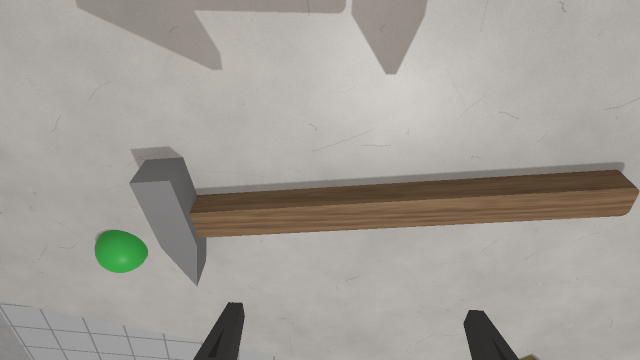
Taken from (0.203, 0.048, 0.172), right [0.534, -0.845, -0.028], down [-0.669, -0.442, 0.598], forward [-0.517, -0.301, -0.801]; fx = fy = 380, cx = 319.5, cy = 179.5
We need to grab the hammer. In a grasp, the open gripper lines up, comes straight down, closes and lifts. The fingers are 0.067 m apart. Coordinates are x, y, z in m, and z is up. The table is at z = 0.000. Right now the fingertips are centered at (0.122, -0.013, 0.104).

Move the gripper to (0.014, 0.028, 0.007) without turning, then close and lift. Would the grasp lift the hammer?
Yes

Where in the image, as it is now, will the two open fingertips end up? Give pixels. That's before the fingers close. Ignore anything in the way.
(137, 237) and (245, 240)

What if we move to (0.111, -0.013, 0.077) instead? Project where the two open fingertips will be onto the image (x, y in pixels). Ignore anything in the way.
(244, 261) and (425, 267)

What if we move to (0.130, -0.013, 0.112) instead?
(250, 321) and (495, 330)
